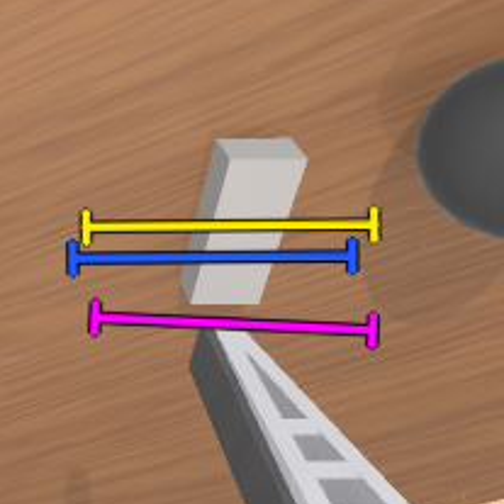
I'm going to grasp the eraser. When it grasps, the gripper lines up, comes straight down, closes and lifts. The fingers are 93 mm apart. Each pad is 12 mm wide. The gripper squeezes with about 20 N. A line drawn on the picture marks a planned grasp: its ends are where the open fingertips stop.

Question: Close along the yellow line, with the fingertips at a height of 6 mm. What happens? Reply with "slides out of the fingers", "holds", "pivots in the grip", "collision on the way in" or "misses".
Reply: holds
